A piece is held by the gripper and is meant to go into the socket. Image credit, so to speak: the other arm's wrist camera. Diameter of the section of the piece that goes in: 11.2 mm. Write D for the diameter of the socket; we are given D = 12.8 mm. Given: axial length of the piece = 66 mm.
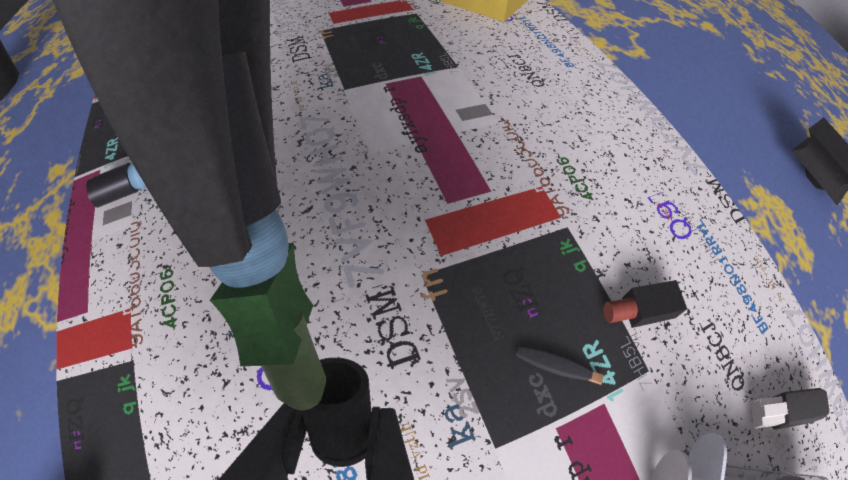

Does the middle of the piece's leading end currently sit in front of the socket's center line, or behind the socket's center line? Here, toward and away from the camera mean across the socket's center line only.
in front
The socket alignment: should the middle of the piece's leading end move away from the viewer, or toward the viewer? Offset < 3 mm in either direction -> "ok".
away
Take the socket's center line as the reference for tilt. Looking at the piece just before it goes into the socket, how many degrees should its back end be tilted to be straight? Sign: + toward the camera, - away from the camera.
+5°
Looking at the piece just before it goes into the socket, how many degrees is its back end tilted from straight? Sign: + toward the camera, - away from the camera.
-5°
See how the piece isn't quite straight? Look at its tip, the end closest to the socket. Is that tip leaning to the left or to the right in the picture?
Right
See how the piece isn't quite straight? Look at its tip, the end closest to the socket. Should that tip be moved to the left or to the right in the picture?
Left
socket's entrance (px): [332, 382]
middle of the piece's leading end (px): [305, 397]
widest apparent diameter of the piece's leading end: 33 px
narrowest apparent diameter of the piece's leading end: 23 px
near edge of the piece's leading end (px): [307, 409]
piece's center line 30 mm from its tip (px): [256, 276]
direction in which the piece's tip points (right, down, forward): [0.15, 0.89, 0.44]
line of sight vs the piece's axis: 48°
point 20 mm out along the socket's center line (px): [321, 311]
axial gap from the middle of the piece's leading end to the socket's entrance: 1 mm
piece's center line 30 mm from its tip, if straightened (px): [282, 278]
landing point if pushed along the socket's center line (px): [306, 401]
